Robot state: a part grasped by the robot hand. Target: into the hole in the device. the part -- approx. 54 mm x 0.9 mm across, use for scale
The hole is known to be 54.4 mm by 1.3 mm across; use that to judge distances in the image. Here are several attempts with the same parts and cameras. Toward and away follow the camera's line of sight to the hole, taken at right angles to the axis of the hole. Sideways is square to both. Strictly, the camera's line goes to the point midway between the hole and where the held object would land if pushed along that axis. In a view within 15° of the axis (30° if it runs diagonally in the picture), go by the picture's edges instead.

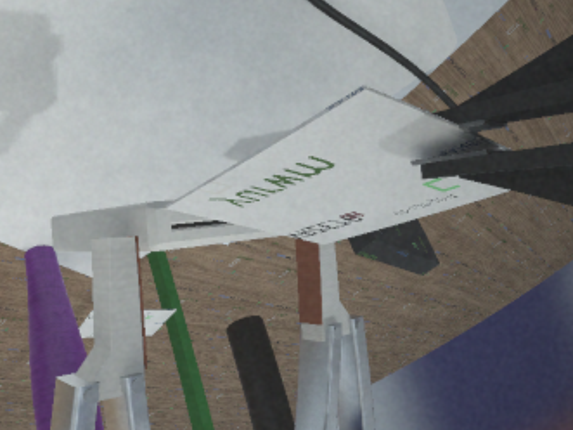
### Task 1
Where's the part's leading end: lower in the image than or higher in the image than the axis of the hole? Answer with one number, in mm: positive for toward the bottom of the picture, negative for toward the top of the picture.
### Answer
2.1
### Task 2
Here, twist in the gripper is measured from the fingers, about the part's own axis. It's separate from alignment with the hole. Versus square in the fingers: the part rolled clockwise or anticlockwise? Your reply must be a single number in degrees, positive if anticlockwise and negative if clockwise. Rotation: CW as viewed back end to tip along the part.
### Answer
-16
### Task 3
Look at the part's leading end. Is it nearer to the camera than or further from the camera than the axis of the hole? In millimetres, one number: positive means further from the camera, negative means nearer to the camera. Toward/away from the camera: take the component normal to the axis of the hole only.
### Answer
-8.3
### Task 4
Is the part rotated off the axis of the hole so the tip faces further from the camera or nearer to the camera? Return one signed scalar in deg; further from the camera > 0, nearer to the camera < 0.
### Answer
12
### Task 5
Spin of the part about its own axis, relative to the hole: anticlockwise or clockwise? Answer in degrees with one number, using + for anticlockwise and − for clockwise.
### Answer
-17
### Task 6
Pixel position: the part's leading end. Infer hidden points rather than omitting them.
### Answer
[249, 226]
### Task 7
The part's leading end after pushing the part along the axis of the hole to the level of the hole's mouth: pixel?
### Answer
[222, 227]

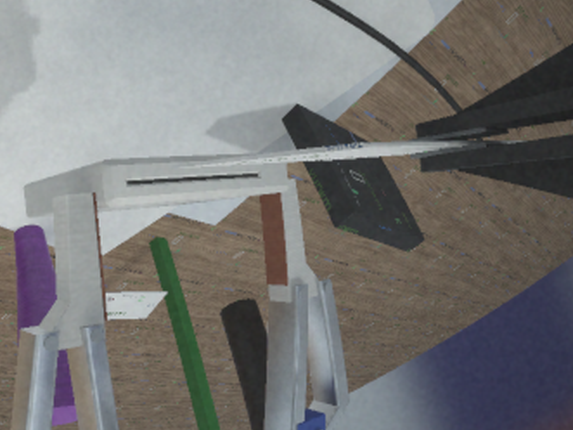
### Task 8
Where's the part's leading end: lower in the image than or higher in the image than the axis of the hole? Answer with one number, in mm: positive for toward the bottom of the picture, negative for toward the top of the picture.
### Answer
-1.6
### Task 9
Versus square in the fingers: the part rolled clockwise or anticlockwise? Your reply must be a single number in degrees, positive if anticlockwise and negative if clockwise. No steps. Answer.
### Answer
-1
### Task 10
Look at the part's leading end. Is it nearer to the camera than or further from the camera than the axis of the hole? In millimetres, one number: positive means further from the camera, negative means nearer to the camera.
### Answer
2.4
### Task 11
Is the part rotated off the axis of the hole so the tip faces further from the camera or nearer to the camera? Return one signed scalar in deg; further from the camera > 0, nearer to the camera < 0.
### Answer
15
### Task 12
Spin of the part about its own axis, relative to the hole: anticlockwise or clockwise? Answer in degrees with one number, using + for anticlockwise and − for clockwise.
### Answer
0
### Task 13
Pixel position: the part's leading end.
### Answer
[255, 162]
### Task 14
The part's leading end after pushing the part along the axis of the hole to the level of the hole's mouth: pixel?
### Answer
[203, 172]

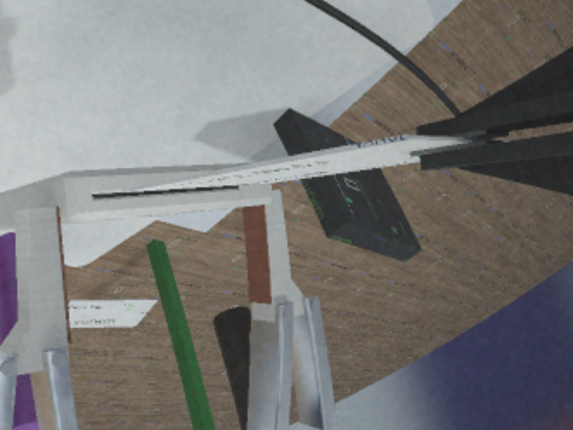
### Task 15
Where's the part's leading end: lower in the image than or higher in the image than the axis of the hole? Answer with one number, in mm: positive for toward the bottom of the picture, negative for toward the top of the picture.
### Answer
0.0
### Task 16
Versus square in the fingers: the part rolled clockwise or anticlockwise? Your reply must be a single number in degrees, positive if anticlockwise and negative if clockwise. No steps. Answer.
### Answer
0
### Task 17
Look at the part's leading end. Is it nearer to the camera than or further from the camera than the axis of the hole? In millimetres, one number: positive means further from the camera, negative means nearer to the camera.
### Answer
0.0
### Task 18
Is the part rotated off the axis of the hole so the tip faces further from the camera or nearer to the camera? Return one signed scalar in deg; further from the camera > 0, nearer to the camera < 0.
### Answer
0
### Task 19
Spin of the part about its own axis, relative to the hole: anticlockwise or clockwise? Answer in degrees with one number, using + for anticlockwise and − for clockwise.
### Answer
0
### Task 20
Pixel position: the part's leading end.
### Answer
[204, 185]
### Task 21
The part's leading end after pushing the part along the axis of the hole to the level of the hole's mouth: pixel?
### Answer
[172, 190]

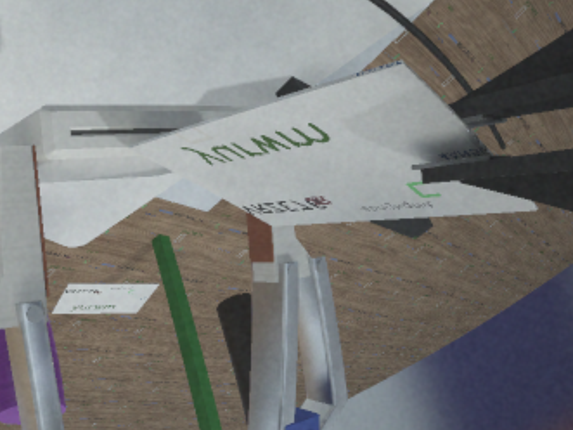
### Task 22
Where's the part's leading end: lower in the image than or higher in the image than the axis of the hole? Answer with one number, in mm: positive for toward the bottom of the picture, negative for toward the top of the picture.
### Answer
18.7
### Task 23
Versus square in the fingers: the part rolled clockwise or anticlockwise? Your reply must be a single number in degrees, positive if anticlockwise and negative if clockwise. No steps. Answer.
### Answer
-27
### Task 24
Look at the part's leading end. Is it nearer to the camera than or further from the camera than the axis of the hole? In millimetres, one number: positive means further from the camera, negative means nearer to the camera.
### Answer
8.9
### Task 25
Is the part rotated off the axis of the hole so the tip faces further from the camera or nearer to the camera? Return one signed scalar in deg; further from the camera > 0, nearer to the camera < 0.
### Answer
0
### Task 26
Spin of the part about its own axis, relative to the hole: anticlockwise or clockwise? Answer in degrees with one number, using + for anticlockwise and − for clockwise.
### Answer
-27
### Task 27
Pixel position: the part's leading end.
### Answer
[206, 188]
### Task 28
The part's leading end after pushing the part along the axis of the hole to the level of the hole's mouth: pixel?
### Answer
[202, 189]

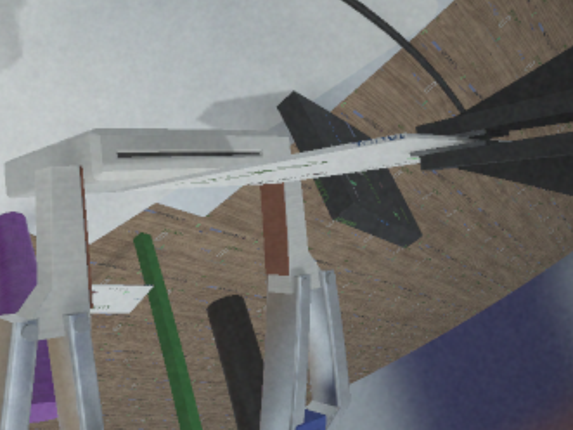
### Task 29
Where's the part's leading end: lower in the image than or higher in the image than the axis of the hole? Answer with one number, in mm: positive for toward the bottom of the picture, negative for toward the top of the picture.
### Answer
9.4
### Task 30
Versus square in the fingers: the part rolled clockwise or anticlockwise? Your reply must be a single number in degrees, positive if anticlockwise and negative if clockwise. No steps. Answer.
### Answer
-1
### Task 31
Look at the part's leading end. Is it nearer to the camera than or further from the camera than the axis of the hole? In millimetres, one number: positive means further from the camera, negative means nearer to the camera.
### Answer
-5.9
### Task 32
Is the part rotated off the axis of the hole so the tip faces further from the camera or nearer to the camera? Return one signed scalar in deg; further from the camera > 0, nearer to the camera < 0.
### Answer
1
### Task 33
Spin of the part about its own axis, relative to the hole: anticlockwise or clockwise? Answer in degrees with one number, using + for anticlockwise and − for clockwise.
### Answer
0
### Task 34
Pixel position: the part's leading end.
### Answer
[204, 185]
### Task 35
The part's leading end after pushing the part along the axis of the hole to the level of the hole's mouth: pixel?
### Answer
[186, 187]

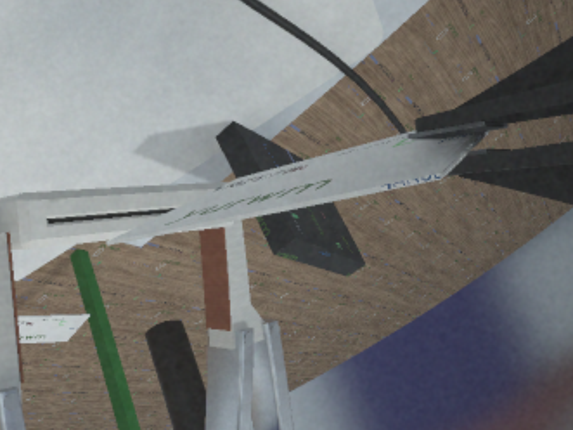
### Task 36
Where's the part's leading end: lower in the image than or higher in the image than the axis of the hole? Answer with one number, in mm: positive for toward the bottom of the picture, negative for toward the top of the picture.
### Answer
0.0
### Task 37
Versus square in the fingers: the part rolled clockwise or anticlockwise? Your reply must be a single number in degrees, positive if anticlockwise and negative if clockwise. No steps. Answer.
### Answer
15
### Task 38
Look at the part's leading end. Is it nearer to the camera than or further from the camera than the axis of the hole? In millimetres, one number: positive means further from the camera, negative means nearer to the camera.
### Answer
7.7
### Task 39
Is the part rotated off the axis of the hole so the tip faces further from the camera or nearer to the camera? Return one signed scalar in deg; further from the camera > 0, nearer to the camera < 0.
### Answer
0
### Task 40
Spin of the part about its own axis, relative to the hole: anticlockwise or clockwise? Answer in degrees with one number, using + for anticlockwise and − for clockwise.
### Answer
15
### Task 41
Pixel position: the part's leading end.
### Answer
[179, 208]
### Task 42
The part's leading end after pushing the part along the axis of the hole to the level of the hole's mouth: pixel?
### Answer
[153, 211]

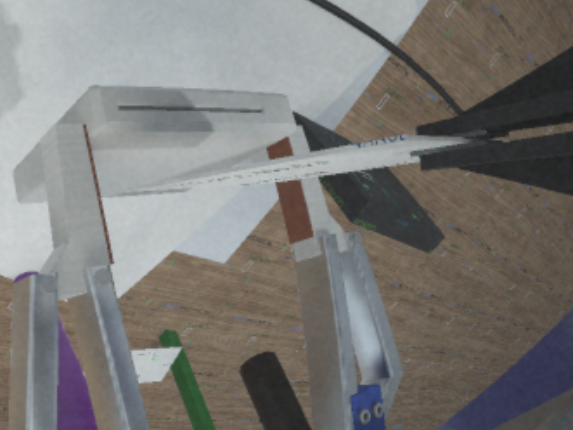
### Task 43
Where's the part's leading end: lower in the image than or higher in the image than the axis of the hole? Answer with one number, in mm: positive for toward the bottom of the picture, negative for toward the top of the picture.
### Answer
19.8
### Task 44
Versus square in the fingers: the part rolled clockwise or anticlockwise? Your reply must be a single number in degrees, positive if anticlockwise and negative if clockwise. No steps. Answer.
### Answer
0
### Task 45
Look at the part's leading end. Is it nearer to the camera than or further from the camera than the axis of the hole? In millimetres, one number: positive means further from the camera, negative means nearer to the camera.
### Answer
-16.3
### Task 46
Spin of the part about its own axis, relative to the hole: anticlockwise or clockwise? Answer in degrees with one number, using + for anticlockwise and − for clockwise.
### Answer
0
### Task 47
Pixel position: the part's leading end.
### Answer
[204, 185]
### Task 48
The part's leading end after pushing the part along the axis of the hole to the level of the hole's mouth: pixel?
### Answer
[199, 187]

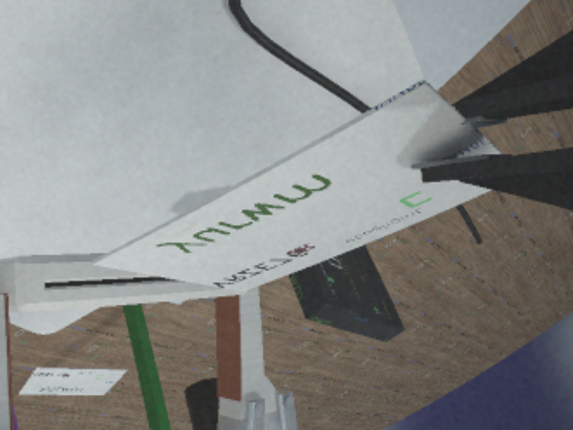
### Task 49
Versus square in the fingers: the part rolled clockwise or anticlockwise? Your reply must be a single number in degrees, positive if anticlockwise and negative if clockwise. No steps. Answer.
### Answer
-16
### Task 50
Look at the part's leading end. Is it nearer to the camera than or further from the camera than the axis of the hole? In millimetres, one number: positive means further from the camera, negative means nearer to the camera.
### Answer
4.9
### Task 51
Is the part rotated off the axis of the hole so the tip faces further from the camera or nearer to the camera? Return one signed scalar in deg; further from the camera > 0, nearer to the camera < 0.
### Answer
-9
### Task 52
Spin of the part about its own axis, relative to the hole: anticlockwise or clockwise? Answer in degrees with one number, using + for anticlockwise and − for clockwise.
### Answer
-9
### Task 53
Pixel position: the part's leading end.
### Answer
[175, 278]
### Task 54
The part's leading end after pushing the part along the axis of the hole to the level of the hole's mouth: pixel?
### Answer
[151, 279]
